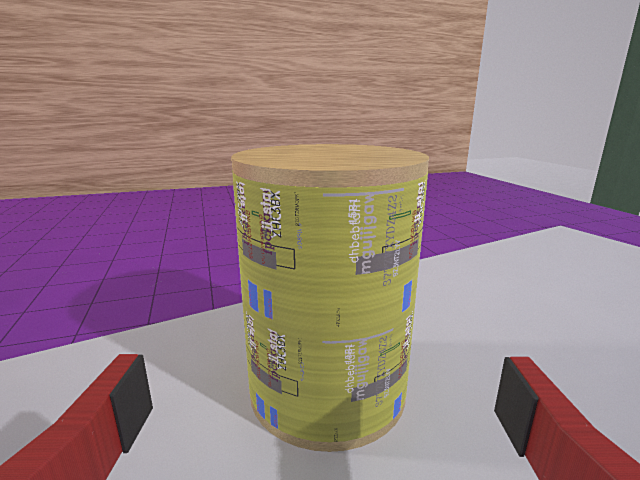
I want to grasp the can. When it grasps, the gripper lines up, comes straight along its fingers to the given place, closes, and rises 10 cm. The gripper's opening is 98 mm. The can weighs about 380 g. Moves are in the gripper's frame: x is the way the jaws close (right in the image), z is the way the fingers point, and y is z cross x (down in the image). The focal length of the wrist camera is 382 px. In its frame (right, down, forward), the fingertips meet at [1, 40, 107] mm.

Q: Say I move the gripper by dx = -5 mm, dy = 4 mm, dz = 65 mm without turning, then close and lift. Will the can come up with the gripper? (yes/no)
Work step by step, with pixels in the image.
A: Open fingertips: [201, 287] and [421, 288]
Their height above the table: 51 mm
Way in: clear.
The fingers overlap it by 40 mm from their tips.
Width at the pads: 73 mm
Once gripped, the pads press on it head-on.
Weight: about 380 g
Center of mass: [328, 283]
The pads can hold that.
Answer: yes

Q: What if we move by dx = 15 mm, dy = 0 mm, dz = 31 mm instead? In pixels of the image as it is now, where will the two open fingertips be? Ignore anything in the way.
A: [228, 322] and [504, 323]

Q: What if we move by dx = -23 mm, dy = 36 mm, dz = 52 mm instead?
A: [160, 367] and [383, 369]

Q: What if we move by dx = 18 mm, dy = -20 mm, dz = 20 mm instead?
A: [224, 284] and [539, 285]

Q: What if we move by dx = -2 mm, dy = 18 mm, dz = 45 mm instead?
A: [198, 340] and [438, 342]

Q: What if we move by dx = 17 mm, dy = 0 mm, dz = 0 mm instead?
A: [207, 382] and [558, 384]

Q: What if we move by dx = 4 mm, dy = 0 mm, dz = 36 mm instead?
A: [201, 314] and [467, 316]

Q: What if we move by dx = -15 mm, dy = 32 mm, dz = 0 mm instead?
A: [115, 465] and [432, 468]
